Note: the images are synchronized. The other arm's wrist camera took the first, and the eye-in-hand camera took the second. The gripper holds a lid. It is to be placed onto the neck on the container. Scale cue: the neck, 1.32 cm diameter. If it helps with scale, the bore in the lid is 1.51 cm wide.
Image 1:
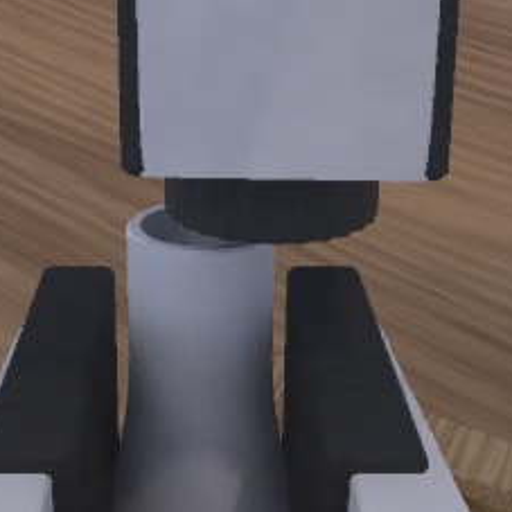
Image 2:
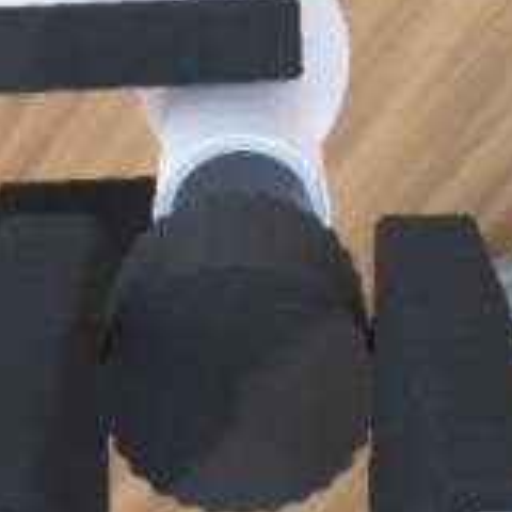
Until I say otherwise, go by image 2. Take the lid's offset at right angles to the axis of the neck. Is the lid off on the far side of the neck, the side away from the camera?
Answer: Yes

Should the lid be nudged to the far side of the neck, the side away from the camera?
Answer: No

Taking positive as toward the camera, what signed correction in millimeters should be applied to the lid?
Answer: +6 mm
